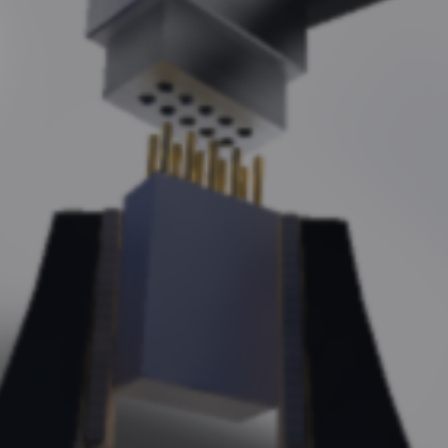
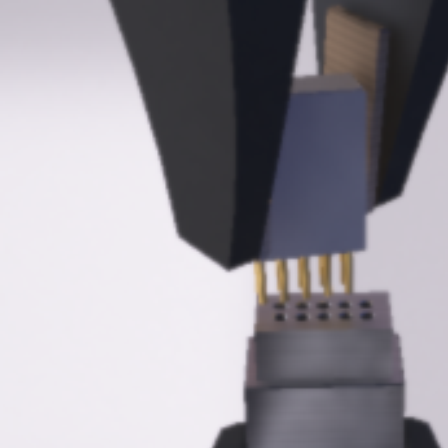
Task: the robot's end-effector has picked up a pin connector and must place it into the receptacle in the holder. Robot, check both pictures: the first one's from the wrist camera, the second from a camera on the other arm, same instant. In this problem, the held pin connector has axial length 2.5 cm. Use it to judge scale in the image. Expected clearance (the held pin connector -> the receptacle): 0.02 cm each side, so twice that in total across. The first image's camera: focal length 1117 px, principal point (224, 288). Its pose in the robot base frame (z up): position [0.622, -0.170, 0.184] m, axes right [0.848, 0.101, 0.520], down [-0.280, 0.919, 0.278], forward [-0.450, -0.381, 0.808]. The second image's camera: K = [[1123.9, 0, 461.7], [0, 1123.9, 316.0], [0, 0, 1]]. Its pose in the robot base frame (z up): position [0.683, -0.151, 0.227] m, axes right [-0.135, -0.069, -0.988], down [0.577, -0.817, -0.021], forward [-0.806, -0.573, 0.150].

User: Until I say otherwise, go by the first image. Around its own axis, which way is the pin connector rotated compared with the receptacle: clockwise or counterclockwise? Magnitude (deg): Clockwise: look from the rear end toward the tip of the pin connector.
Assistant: counterclockwise, 11.4°
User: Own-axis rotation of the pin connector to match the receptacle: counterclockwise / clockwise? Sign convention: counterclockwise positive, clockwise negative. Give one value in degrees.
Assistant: -11.4
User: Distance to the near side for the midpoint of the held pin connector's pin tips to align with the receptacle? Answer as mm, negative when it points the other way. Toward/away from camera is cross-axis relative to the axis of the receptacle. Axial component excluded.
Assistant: 2.1
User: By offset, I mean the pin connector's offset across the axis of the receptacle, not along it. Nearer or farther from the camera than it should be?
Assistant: farther
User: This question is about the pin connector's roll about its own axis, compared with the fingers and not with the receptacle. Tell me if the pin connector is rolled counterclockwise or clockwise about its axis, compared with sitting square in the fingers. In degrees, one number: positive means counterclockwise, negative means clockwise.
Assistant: -30.9
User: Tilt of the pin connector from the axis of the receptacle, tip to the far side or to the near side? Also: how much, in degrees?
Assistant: near side, 2.4°
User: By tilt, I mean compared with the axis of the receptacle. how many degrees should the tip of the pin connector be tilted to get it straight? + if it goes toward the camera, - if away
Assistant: -2.4°
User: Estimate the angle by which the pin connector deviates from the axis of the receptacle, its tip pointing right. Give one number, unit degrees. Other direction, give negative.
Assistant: 1.4
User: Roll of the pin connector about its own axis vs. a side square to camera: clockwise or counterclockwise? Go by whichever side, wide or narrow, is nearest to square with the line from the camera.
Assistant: clockwise
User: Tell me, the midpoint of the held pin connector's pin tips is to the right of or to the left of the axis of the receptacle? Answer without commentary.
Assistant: right
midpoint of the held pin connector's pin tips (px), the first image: (207, 147)
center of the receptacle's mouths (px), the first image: (196, 116)
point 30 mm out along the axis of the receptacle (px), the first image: (187, 418)
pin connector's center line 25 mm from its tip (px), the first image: (193, 398)
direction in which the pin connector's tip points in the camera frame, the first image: [0.04, -0.91, 0.40]
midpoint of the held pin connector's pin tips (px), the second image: (304, 292)
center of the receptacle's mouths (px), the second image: (323, 310)
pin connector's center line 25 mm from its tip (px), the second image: (296, 87)
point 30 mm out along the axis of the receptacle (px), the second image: (319, 67)
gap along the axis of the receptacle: 2.1 mm
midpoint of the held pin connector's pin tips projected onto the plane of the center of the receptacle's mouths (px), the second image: (305, 307)
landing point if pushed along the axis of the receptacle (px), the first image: (207, 129)
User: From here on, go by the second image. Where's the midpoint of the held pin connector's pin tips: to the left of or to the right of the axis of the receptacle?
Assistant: left
